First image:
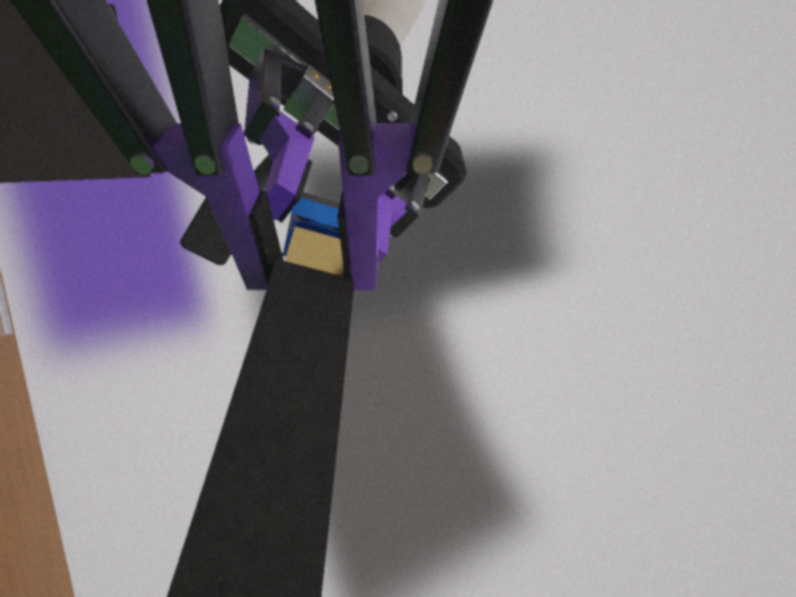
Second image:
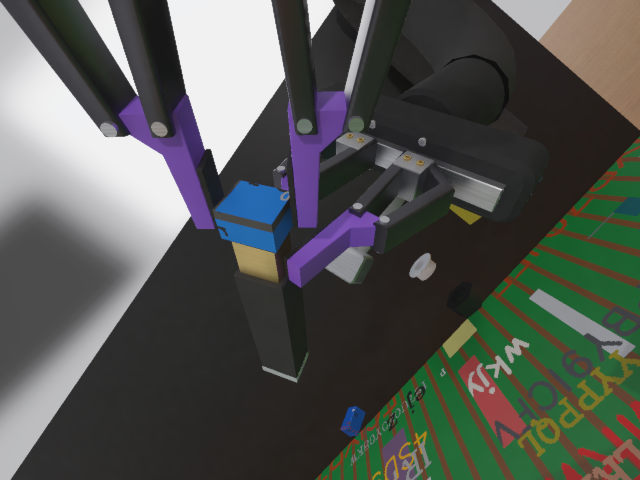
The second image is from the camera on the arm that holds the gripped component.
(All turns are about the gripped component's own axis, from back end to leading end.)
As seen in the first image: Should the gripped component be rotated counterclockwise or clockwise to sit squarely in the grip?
Clockwise
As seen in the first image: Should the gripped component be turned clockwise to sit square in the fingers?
Yes
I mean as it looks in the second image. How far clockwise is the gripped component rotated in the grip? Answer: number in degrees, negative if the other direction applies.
20
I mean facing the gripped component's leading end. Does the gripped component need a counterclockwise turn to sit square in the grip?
No
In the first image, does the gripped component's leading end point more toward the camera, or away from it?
Toward
